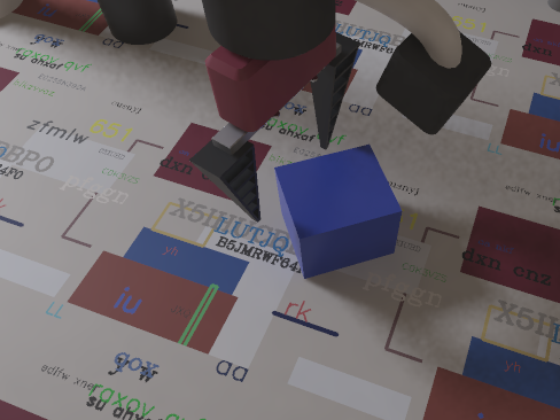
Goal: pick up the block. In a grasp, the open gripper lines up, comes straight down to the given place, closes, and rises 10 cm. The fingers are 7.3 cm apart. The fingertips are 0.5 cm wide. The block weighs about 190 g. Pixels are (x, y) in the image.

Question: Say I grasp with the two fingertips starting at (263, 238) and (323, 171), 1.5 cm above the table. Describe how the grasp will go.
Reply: It slips out of the fingers as they lift.
